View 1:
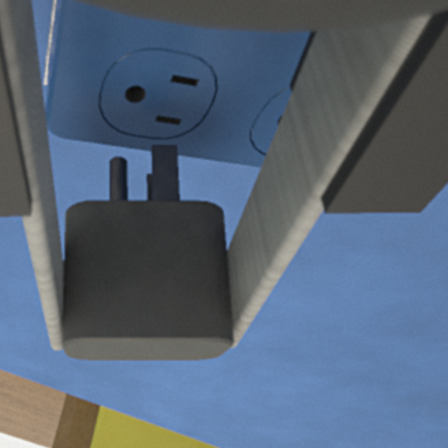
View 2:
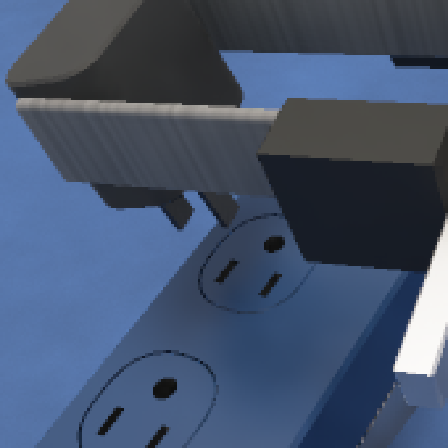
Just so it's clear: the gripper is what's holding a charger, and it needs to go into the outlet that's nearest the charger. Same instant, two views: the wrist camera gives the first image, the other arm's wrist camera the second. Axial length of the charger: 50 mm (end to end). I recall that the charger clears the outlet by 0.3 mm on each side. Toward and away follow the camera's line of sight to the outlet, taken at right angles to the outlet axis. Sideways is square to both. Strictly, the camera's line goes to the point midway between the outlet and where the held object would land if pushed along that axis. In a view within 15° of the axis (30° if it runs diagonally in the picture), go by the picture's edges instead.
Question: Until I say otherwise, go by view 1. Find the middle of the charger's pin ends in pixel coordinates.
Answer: (141, 160)
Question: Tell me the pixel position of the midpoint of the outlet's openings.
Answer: (157, 98)
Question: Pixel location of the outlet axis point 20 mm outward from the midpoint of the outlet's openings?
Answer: (162, 156)
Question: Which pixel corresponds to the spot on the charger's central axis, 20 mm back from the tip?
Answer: (142, 231)
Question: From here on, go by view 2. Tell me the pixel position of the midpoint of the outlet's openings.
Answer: (260, 261)
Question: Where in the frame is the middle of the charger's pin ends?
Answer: (218, 203)
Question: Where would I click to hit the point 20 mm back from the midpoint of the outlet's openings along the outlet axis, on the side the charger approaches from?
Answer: (230, 202)
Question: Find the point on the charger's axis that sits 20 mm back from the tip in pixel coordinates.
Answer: (171, 137)
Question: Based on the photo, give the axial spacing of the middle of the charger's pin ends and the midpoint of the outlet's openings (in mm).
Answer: 14.3
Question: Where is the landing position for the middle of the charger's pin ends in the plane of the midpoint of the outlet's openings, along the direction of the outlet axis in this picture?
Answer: (240, 245)
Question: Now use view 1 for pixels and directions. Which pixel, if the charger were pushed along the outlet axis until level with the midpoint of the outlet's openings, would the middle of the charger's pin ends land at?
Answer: (138, 120)
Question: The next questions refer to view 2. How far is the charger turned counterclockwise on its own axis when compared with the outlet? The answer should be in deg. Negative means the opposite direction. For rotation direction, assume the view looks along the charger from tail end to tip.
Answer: 12
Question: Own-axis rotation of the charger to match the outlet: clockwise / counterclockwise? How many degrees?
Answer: 12° clockwise
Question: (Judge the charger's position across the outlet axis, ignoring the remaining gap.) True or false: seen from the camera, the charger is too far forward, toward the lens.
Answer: False
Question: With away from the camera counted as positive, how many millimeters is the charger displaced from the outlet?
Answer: 8.1 mm
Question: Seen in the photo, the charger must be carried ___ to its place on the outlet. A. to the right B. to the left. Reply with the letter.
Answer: A
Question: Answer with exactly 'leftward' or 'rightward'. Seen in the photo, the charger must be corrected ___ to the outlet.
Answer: rightward
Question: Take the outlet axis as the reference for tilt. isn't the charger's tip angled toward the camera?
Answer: yes
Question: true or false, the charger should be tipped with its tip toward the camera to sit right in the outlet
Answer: false
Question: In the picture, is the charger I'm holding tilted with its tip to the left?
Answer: No
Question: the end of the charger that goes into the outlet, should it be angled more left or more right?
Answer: left
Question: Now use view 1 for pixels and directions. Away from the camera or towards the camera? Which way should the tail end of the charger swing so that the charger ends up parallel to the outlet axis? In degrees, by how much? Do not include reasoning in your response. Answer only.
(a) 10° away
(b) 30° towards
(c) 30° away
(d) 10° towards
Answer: d
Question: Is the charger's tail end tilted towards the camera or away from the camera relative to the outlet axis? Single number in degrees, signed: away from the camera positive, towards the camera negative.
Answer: 10
